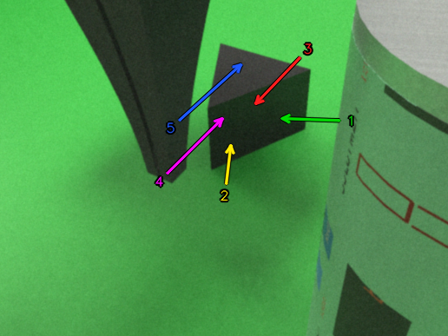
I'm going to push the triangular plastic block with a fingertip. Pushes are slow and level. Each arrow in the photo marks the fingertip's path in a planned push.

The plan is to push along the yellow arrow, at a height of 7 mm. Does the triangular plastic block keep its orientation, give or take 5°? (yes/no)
no
